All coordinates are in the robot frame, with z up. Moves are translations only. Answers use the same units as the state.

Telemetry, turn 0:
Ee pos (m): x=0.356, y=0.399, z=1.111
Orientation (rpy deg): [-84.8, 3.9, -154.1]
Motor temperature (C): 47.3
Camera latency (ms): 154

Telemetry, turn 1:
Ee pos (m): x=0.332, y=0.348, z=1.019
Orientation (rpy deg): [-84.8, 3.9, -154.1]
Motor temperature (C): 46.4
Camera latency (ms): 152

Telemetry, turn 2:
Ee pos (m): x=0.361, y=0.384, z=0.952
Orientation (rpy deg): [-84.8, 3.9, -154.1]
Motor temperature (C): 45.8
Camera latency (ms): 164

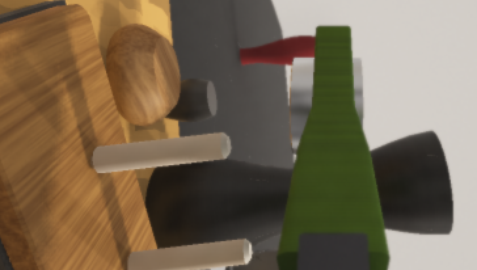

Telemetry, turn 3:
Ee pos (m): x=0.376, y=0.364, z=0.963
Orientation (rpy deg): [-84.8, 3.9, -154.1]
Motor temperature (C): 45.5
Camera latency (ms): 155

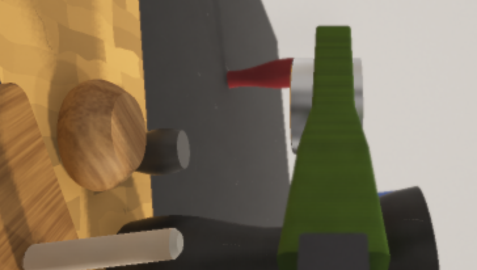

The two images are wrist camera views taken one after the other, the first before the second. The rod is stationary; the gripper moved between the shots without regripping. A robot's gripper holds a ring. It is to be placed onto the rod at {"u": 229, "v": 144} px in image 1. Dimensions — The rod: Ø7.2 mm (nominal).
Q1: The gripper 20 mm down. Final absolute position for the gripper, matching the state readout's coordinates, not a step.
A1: x=0.376, y=0.364, z=0.943
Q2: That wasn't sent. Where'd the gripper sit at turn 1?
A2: x=0.332, y=0.348, z=1.019
